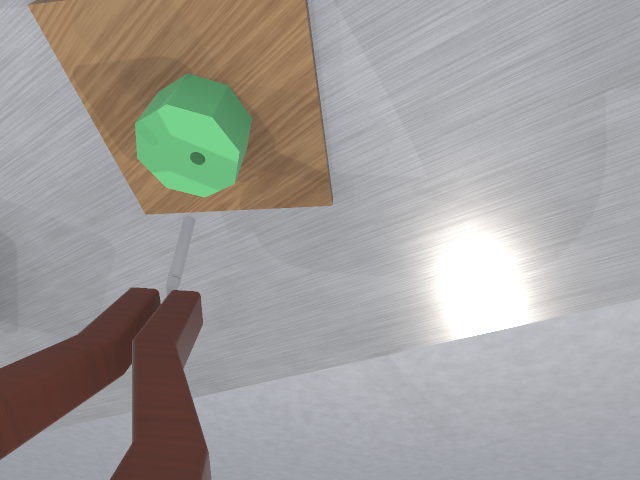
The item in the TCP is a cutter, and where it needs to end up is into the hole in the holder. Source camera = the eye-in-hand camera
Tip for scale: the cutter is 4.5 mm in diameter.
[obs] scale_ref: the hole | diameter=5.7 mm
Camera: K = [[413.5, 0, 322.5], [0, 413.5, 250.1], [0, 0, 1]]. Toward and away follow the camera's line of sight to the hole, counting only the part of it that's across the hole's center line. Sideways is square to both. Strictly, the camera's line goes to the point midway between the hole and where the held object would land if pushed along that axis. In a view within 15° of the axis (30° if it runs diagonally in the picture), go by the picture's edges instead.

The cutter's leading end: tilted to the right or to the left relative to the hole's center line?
Left
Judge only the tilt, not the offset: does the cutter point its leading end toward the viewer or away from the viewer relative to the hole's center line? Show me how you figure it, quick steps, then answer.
Leading end at (189, 219)
20 mm back along its center line: (177, 265)
If it were straight, that would be at (172, 258)
The difference has a component of 5.8 px away from the viewer
At about 1.8 px/mm, that's 5.8 / 1.8 = 3.2 mm
Its back end leans asin(3.2 / 20) = 9° that way, so its leading end points toward the viewer
So: Toward
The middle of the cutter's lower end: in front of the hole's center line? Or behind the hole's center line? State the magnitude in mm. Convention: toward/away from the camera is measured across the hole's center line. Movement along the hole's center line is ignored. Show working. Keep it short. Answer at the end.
Leading end at (189, 219), hole at (197, 158)
Gap along the axis ≈ 15.5 mm
Pushed straight in, it lands at (201, 192)
Its miss has a component of 29.6 px away from the viewer
Scale that way ≈ 1.97 px/mm
Offset = 29.6 / 1.97 = 15.0 mm
So: Behind, 15.0 mm
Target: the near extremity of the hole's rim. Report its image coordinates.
(200, 152)
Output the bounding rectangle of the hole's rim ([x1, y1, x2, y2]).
[189, 151, 205, 164]
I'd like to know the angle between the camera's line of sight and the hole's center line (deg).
39°
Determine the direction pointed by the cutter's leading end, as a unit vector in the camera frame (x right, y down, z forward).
[0.04, -0.85, 0.53]
